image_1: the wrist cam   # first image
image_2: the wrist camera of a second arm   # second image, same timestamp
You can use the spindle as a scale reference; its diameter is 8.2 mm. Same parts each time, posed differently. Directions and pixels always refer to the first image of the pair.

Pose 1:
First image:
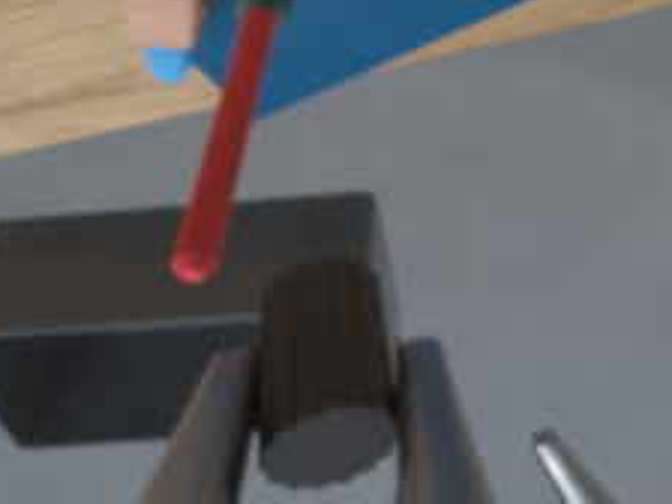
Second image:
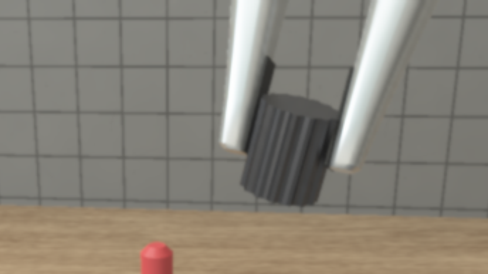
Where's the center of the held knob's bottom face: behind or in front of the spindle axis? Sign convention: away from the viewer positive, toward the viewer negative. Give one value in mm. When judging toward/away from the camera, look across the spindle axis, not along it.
-20.6
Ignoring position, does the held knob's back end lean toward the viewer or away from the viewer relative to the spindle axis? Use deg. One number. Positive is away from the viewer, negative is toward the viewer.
-6
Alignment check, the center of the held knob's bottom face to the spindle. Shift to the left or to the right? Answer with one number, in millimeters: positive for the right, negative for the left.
-22.0

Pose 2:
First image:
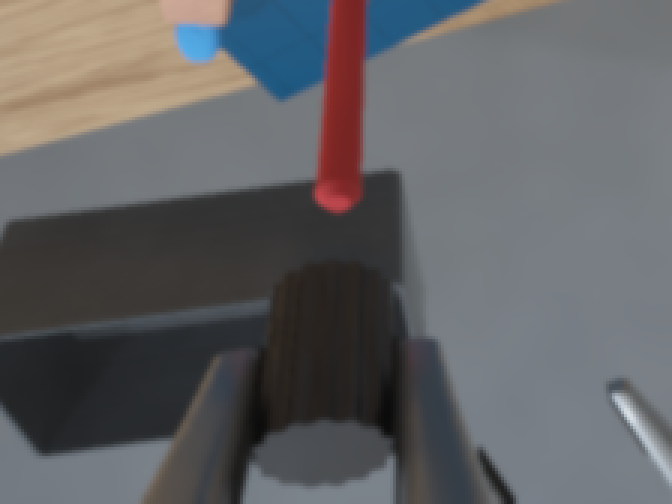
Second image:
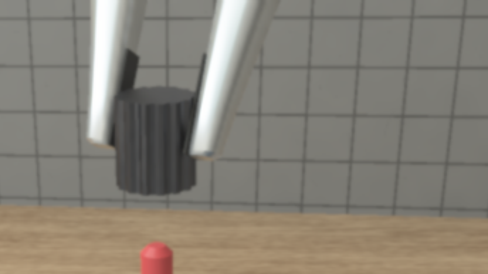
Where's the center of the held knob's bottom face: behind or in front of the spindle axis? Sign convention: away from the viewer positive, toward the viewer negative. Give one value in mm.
0.0
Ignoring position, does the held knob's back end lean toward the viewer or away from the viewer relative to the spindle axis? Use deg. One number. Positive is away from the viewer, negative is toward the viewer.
0
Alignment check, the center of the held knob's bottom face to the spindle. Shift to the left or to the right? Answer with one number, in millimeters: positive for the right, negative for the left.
0.0

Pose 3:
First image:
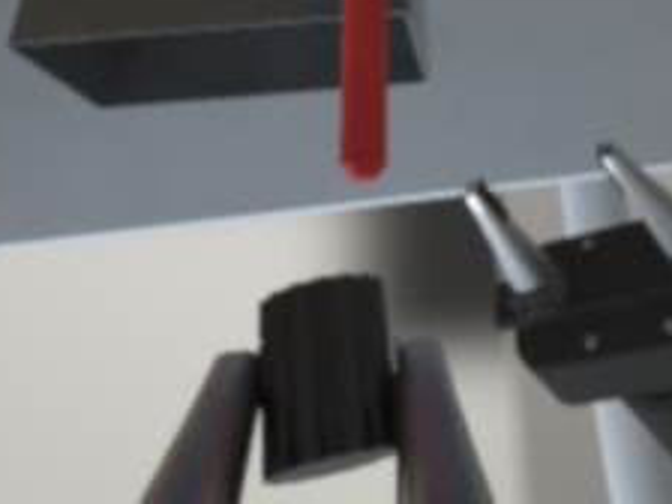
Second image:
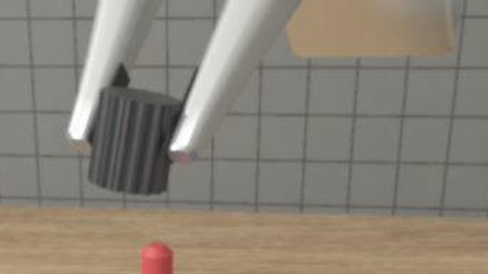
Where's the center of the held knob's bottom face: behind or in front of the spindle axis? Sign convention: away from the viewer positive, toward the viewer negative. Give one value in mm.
3.6
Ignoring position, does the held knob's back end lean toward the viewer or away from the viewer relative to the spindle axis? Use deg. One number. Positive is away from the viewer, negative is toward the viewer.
-8
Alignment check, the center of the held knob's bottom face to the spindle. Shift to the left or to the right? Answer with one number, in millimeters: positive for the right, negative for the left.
6.2
